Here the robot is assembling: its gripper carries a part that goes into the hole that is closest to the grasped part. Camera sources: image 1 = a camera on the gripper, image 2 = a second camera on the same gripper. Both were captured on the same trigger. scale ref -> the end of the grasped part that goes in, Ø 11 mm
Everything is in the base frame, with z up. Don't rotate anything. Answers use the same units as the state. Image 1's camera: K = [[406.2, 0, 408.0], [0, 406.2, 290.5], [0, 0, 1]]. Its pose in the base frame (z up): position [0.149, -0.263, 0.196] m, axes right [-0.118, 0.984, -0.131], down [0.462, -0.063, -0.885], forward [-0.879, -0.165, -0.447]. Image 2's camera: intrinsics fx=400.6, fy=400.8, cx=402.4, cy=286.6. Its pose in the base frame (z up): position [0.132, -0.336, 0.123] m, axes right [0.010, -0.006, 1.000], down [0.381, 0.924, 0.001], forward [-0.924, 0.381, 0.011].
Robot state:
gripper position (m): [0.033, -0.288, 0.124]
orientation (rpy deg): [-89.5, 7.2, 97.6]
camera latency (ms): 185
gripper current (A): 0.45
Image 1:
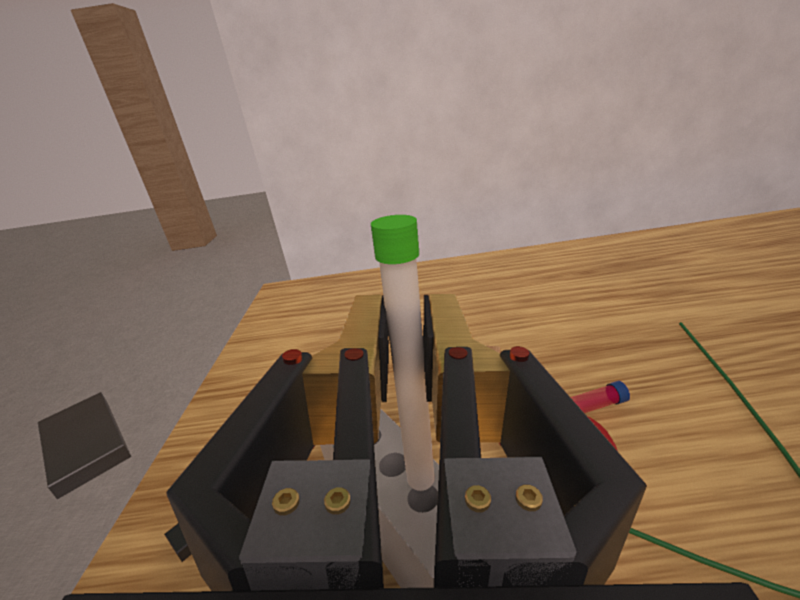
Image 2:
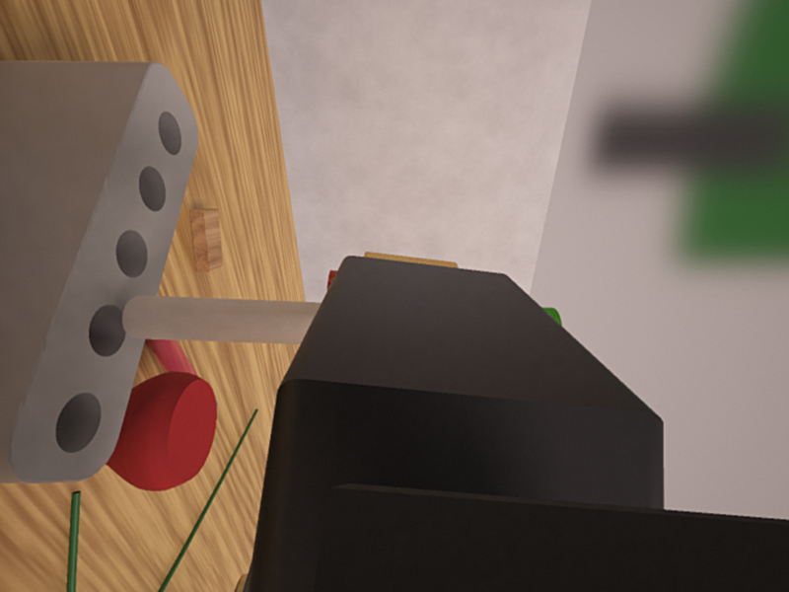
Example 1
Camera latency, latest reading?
185 ms
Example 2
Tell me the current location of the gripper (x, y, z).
[0.033, -0.288, 0.124]
